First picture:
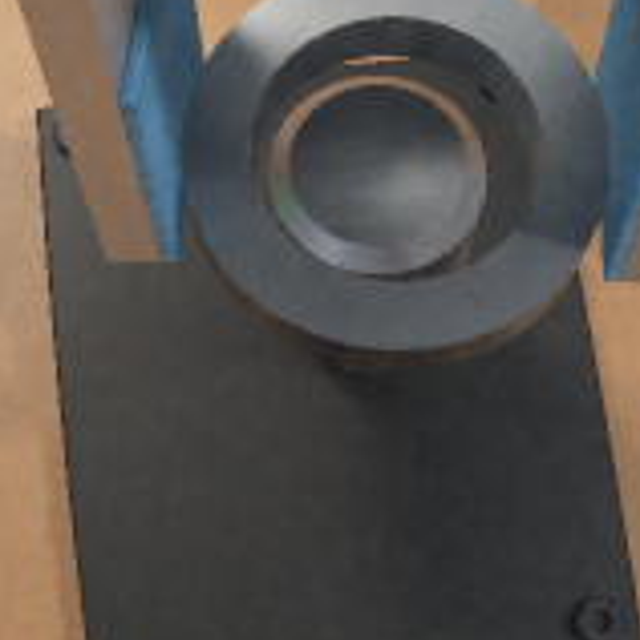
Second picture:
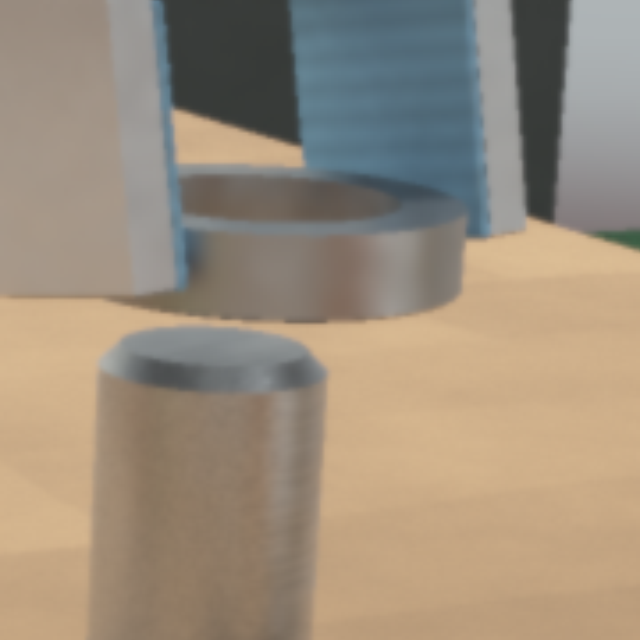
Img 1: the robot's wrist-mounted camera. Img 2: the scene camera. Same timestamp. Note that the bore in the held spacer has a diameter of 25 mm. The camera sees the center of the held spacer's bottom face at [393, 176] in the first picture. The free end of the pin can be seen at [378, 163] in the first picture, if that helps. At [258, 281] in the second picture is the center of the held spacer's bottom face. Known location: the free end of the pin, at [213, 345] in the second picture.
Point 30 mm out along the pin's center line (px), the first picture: [390, 10]
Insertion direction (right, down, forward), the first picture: [-0.03, 0.15, 0.99]
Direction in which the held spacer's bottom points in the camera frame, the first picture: [-0.03, 0.15, 0.99]
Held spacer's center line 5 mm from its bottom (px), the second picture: [261, 226]
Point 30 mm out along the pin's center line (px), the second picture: [230, 16]
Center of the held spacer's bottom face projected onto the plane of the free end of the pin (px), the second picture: [254, 352]
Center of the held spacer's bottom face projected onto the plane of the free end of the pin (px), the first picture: [390, 203]

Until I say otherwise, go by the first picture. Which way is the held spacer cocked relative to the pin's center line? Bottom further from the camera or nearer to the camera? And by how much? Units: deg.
0.0 degrees

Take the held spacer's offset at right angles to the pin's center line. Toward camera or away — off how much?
4 mm toward the camera.

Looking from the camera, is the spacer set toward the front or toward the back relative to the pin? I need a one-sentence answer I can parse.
It is set toward the front.

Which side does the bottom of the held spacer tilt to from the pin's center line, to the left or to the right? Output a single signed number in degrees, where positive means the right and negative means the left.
0.0
